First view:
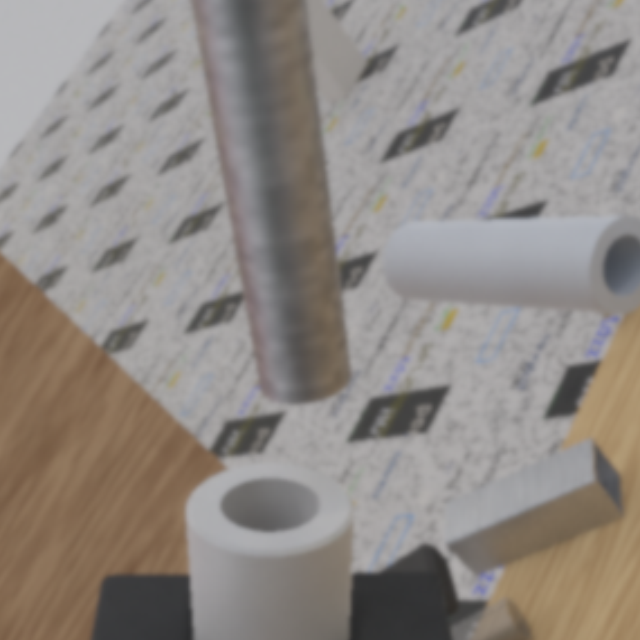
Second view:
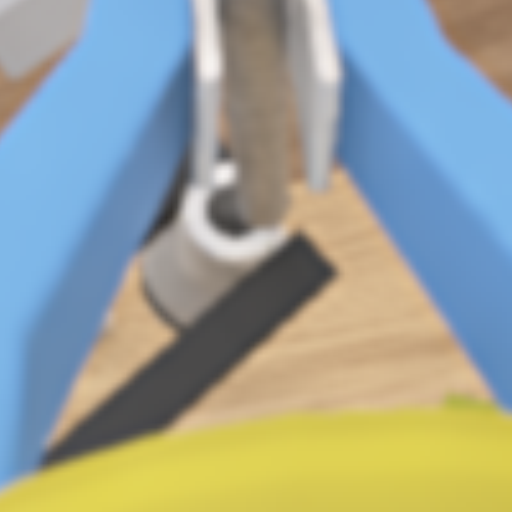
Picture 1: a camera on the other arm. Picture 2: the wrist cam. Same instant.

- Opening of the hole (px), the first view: [270, 504]
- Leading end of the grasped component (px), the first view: [305, 381]
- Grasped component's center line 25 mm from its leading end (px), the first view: [258, 63]
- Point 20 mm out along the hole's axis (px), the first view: [268, 287]
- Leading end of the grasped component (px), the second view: [263, 204]
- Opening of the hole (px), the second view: [233, 210]
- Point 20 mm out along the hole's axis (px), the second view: [244, 184]
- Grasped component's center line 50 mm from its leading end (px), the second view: [255, 85]
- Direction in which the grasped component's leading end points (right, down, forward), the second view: [0.11, 0.36, 0.93]
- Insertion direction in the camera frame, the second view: [0.00, 0.27, 0.96]
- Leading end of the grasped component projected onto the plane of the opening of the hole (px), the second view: [257, 217]
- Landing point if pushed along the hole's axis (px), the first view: [304, 492]
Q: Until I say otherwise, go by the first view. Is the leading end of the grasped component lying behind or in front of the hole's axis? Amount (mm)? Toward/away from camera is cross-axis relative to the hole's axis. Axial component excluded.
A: Behind, 2.0 mm
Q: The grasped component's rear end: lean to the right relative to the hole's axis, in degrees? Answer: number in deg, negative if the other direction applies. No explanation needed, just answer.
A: -8
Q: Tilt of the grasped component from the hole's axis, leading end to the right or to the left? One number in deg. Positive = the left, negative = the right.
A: -8
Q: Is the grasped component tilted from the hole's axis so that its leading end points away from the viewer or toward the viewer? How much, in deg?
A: Away, 1°
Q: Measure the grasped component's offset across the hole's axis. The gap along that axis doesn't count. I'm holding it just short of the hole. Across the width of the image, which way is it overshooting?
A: To the right.
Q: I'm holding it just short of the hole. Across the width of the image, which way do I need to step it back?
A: To the left.
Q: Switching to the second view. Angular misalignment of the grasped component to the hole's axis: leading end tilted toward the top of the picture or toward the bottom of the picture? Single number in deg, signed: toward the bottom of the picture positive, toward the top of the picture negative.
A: 6
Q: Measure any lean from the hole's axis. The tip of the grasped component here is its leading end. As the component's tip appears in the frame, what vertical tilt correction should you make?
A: Tip tilted up
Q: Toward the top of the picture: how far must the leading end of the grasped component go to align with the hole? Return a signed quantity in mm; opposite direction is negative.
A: 1.1
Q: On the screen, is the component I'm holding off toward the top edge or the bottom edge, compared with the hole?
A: bottom
